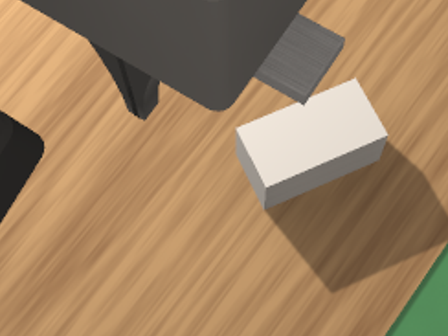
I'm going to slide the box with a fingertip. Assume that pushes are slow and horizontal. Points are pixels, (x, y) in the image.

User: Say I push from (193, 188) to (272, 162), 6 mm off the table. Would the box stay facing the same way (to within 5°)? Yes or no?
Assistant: Yes
